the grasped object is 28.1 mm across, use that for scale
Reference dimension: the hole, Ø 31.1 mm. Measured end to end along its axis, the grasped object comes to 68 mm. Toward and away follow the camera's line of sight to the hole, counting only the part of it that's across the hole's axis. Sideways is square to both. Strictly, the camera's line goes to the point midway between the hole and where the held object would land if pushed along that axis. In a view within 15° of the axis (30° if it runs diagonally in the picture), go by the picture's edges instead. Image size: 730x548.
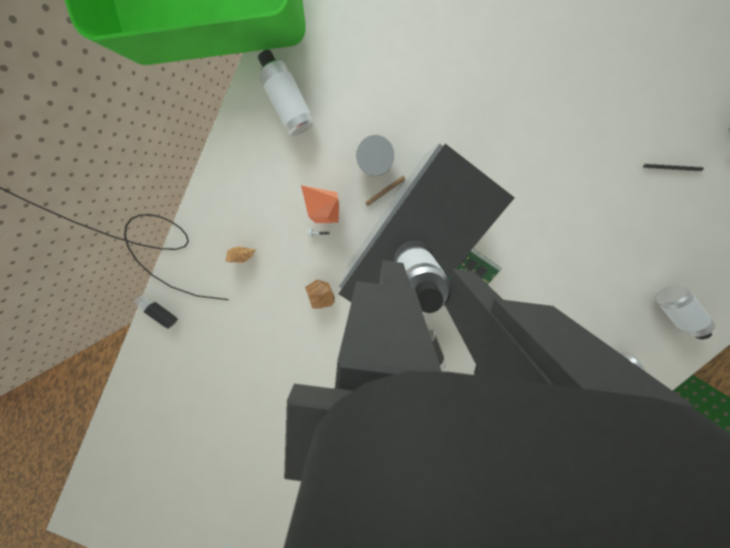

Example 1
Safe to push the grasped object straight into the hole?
Not yet. Shift the grasped object 0.0016 m farther from the camera. Then slide it straight in.
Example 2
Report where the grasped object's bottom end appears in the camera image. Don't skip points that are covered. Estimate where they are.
(414, 264)
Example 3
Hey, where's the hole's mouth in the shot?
(413, 259)
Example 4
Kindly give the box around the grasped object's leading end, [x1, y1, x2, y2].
[398, 248, 430, 280]
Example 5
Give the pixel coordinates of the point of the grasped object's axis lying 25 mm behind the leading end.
(418, 275)
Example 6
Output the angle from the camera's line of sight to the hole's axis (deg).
16
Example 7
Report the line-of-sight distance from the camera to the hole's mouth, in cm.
23.3 cm
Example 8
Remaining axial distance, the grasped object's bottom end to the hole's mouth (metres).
Can't tell exactly from this far: probably 0.0030 to 0.0270 m. A closer look would help.
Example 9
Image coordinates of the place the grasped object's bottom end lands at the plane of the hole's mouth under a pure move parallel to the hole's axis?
(411, 258)
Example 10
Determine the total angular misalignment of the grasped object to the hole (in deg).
0
